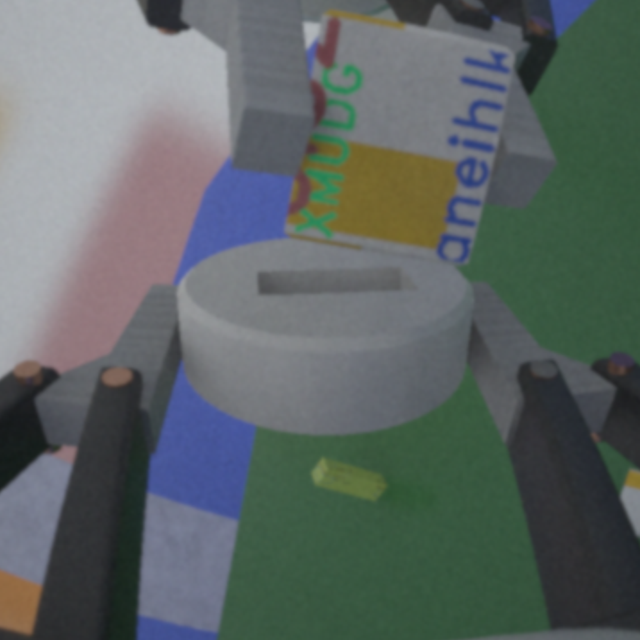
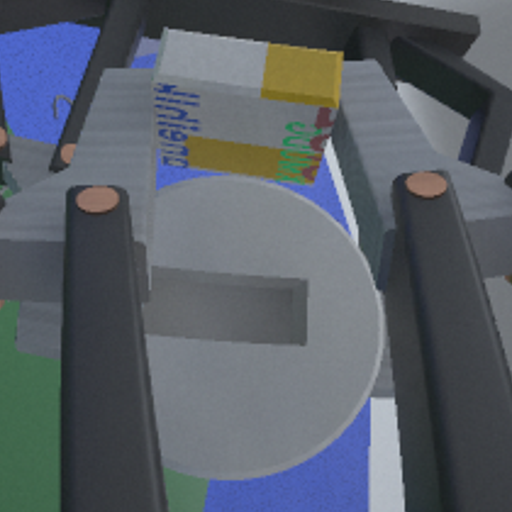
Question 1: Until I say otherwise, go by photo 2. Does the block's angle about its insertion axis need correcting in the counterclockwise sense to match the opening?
Yes.

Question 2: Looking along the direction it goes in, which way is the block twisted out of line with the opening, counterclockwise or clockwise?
It's twisted 6° clockwise out of line.

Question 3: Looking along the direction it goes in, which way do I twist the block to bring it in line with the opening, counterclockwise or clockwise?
Twist it 6° counterclockwise.

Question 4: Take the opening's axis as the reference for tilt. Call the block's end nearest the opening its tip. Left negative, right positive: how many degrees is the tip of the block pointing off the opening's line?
10°

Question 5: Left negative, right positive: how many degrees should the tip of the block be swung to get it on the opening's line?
-10°

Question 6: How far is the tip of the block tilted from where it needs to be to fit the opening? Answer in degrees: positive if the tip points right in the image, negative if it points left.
+10°

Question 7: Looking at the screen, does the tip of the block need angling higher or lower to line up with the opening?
Higher

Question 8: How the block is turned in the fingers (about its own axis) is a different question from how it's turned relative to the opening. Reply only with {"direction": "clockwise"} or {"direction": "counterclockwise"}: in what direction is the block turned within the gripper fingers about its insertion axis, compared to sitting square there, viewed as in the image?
{"direction": "clockwise"}

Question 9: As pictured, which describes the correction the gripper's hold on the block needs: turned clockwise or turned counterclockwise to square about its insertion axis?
It needs to be turned counterclockwise.

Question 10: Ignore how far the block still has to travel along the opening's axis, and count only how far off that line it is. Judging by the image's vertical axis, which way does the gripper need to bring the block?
Down

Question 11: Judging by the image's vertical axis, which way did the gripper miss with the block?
Up
